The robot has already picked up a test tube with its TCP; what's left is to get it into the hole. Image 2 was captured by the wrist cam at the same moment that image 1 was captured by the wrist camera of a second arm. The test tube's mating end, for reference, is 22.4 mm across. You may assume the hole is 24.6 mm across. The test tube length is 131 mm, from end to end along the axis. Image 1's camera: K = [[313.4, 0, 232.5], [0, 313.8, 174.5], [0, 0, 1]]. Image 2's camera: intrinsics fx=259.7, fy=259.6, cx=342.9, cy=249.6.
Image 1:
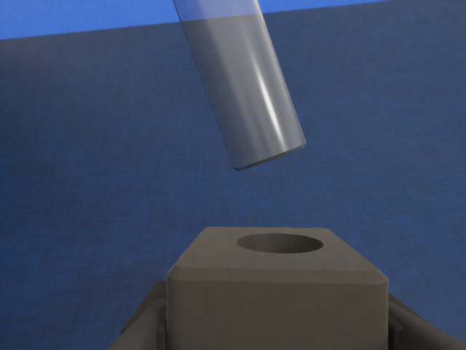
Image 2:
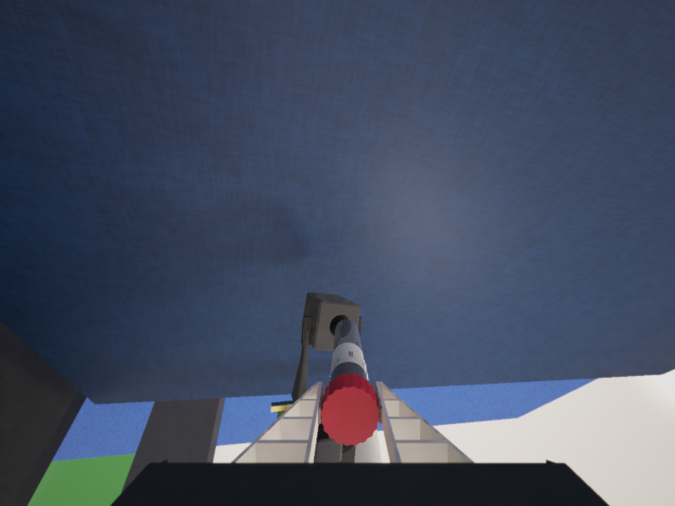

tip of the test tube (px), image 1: (269, 159)
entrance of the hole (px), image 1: (278, 242)
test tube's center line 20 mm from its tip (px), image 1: (247, 93)
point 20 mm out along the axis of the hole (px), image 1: (279, 172)
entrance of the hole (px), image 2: (340, 326)
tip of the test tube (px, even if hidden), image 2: (346, 330)
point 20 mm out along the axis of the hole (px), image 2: (347, 331)
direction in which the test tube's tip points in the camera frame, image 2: [0.00, 0.00, 1.00]
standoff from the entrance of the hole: 23.8 mm
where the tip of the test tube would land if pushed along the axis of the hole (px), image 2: (338, 324)
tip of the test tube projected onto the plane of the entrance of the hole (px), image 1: (269, 240)
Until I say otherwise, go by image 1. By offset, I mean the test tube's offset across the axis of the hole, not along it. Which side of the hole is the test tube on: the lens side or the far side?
the far side
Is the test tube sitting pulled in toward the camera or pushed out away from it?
Pushed out away from the camera, 2.2 mm.
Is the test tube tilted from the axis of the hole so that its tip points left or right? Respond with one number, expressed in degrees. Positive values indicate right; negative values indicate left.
19
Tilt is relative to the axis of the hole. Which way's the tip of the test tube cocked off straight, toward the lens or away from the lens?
Away
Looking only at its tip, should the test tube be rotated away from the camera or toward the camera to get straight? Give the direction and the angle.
Toward the camera, 5°
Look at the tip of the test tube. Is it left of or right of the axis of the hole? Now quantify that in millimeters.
left, 2.6 mm
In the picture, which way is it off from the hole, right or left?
left
